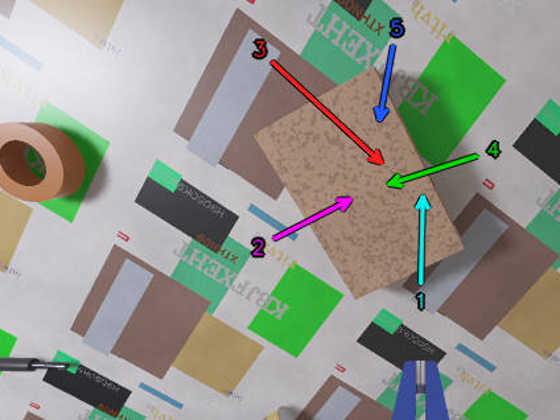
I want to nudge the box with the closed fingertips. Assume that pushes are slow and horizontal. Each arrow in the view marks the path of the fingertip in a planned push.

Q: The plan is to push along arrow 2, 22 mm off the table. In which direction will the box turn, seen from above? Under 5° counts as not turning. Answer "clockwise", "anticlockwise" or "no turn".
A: no turn
